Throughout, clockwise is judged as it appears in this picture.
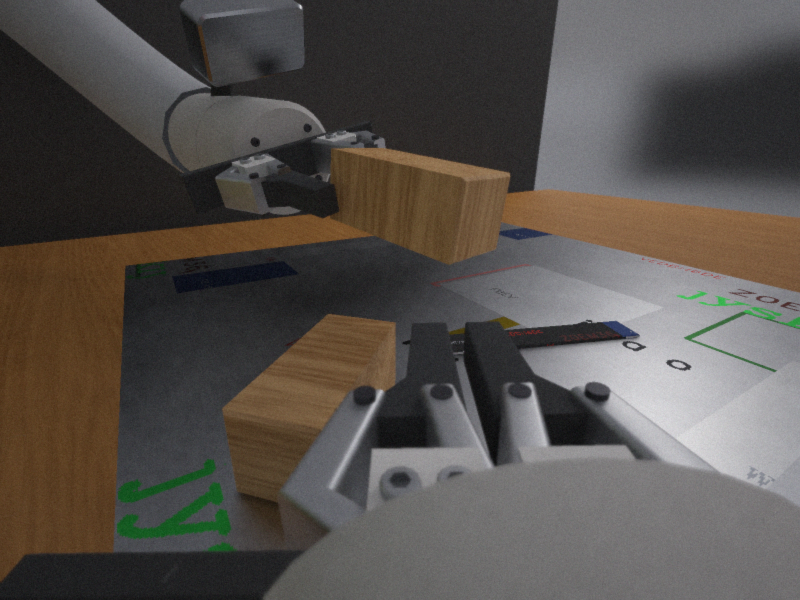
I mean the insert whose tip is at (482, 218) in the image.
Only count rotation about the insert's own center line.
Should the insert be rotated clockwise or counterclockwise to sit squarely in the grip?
counterclockwise
